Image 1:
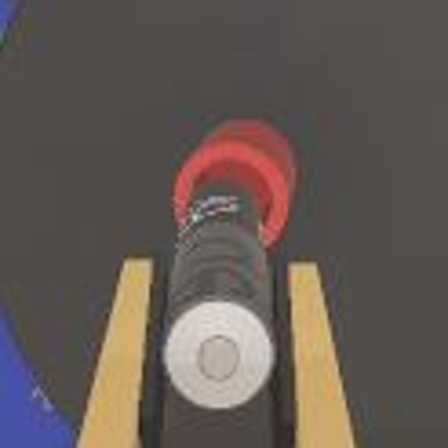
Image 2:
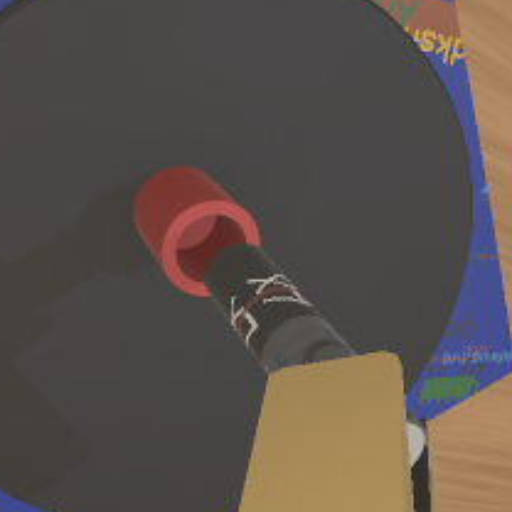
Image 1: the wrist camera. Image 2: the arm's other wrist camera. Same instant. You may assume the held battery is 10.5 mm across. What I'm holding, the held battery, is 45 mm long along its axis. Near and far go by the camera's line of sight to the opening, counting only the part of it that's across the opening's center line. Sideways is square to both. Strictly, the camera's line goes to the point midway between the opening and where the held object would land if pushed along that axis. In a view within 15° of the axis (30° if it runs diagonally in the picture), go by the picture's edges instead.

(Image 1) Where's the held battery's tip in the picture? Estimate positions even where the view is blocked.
(221, 215)

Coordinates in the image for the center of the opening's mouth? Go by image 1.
(230, 200)

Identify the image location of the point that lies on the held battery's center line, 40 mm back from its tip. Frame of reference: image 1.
(219, 336)

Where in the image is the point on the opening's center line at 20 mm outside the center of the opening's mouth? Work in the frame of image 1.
(210, 241)

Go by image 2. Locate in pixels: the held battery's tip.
(235, 271)

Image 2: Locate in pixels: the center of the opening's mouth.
(211, 249)

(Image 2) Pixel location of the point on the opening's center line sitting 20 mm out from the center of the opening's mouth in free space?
(256, 301)

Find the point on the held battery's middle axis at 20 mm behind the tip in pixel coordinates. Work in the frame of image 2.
(294, 344)

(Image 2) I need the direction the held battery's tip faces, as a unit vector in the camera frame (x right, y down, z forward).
[-0.51, -0.32, 0.80]

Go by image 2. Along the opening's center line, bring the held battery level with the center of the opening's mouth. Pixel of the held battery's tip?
(214, 247)

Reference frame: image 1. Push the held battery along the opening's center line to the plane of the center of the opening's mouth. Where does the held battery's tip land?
(230, 197)

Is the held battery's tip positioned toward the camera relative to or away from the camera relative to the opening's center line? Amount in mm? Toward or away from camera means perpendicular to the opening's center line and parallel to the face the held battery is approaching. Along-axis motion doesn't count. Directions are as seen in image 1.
toward, 0.5 mm

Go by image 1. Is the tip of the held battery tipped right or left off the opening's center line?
left
